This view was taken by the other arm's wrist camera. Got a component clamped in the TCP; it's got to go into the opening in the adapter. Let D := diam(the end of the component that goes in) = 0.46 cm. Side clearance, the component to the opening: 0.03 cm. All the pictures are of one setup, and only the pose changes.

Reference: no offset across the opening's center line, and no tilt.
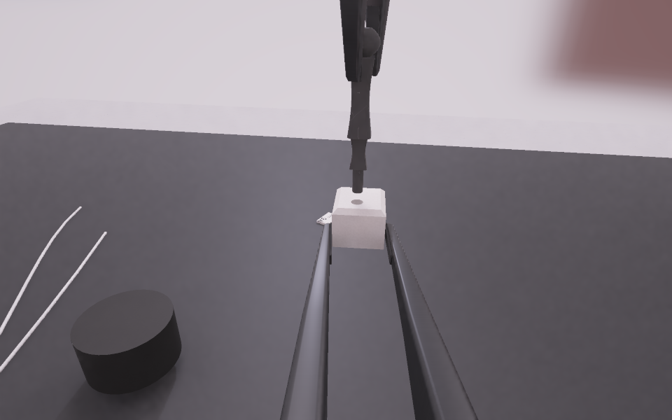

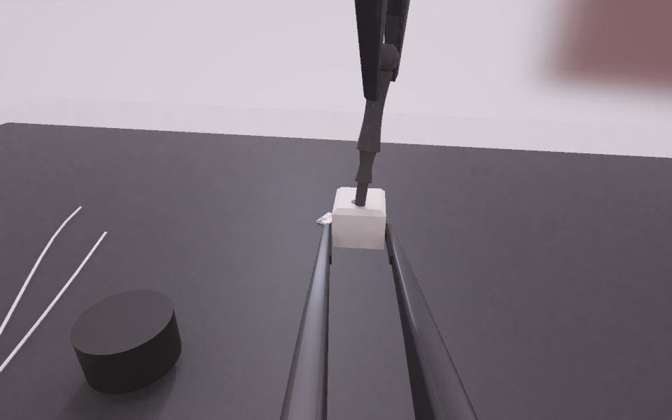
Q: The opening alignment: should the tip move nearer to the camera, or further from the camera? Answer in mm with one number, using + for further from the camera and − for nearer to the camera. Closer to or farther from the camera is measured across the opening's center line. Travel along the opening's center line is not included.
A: 3.3
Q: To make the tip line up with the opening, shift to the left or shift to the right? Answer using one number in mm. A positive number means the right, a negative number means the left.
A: -1.2
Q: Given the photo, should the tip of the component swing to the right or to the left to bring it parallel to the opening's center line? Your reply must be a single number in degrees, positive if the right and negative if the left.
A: 6
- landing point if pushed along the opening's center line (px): (359, 205)

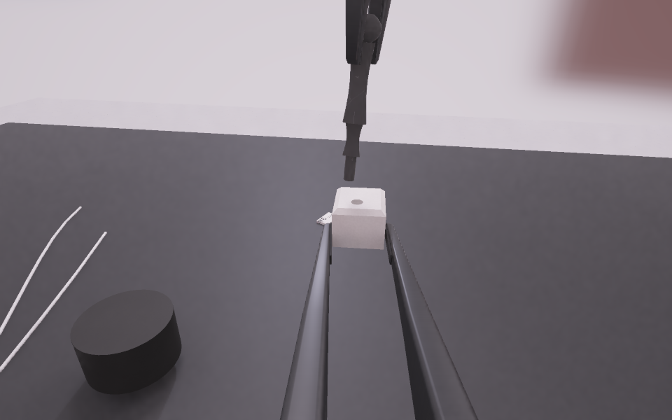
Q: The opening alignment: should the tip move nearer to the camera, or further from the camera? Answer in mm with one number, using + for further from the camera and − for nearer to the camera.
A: -1.7
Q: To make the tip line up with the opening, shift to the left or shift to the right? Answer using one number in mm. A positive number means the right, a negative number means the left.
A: 3.8
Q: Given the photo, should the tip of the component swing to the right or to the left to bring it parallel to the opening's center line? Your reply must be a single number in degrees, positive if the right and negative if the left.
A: 4
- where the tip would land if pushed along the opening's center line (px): (348, 200)

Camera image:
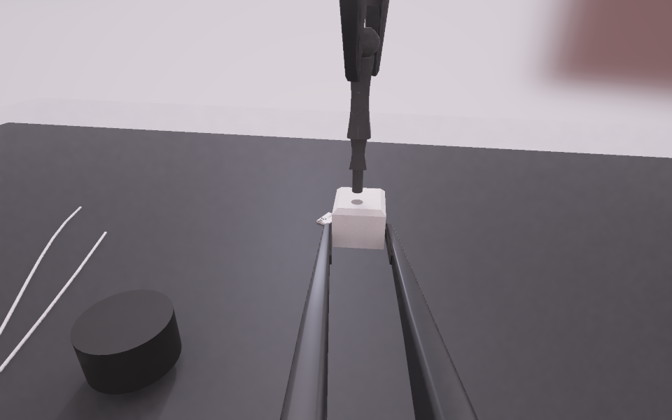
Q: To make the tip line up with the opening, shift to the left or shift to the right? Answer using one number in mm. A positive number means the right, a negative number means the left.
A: 0.1
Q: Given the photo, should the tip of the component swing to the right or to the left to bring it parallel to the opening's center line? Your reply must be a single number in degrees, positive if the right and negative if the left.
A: 0
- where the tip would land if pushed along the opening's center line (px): (356, 201)
